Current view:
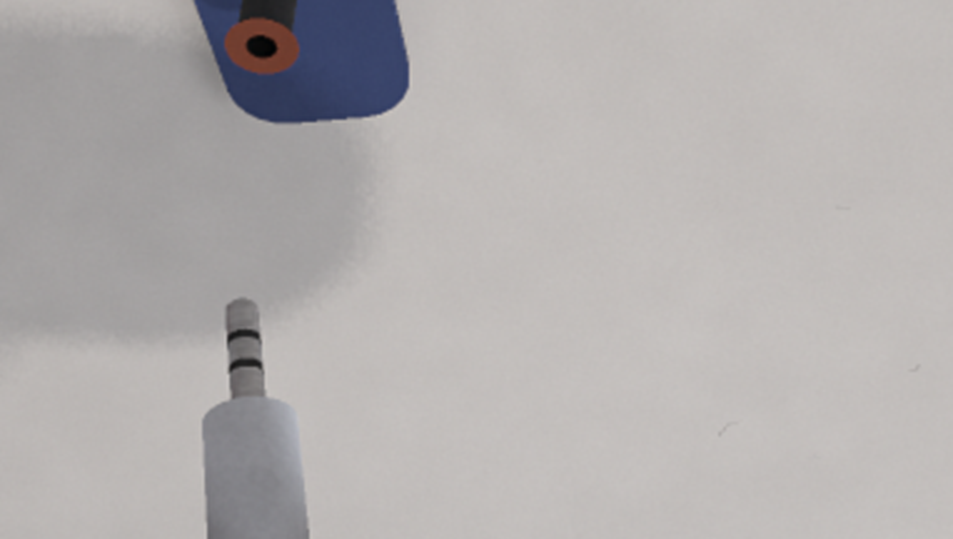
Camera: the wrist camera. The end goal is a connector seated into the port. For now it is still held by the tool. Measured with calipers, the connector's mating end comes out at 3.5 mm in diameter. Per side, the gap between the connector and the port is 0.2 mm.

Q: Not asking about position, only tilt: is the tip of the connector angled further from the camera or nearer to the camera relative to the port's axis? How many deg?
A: further, 1 degree
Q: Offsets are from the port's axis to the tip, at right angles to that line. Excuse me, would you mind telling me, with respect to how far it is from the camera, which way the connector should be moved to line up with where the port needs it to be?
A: Nearer the camera
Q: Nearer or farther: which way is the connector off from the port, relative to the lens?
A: Farther
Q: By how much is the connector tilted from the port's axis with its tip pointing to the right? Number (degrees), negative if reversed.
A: -11
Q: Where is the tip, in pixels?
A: [241, 305]
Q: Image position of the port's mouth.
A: [261, 46]
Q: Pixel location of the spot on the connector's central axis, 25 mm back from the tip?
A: [257, 524]
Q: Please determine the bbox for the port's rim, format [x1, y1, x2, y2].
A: [246, 34, 277, 58]
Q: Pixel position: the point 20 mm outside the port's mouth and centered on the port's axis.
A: [240, 171]
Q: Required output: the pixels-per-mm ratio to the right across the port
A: 8.3
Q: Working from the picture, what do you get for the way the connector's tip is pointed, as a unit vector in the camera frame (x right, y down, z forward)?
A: [-0.07, -0.79, 0.61]
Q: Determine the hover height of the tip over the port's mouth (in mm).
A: 36 mm
